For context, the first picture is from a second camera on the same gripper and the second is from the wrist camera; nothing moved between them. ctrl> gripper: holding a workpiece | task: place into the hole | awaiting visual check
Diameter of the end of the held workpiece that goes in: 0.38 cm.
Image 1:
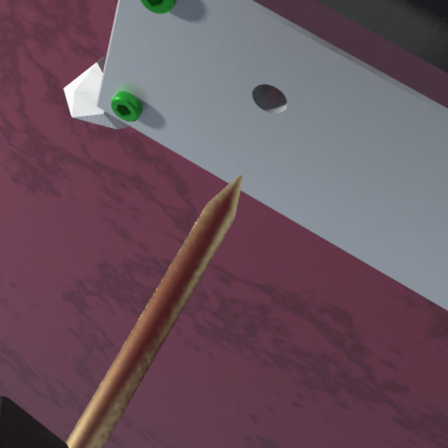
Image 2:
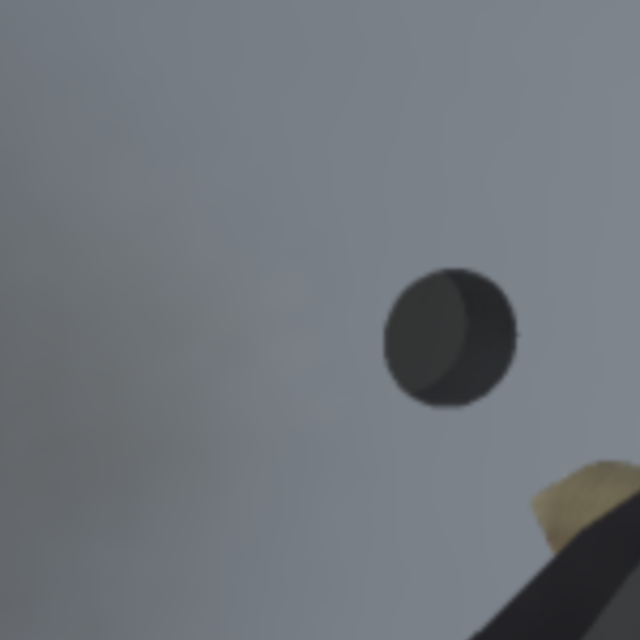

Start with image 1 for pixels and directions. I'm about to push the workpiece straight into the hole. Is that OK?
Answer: No. Move the workpiece 2.2 mm to the left and 4.3 mm further from the camera. Then push it straight in.
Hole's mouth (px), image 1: (269, 99)
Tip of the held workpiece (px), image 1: (240, 176)
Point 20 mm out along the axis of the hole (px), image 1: (200, 208)
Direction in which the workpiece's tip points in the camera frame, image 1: [0.50, -0.81, 0.29]
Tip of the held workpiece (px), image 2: (538, 502)
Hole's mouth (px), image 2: (451, 338)
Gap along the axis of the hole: 15.7 mm
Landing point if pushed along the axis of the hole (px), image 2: (369, 447)
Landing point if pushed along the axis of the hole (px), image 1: (295, 88)
